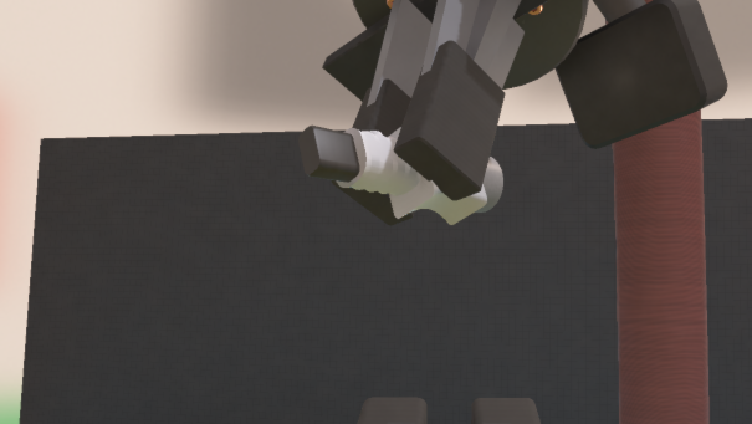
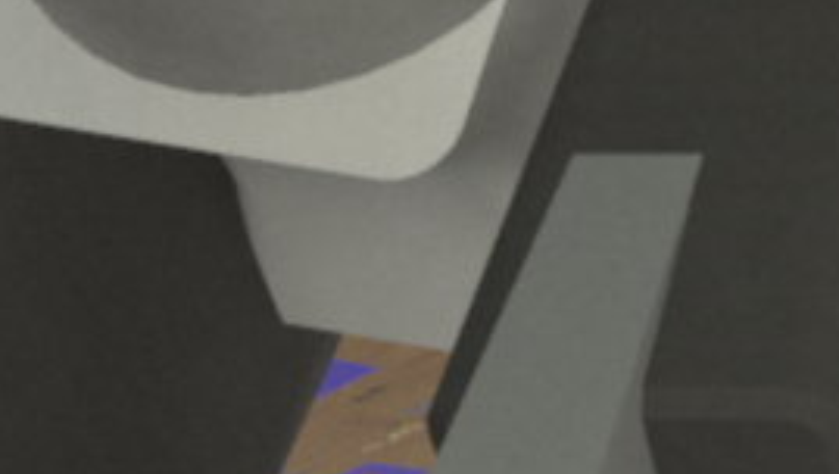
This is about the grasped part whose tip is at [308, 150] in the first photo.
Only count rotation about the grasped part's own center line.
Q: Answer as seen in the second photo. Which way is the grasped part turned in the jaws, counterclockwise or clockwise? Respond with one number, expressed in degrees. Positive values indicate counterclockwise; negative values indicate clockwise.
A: -10
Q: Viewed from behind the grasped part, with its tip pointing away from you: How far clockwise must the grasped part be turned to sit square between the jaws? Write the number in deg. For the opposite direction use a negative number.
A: -10
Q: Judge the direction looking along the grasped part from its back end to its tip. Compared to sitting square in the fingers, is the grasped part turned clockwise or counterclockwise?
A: clockwise
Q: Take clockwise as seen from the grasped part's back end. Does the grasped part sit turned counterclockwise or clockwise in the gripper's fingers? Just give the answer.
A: clockwise
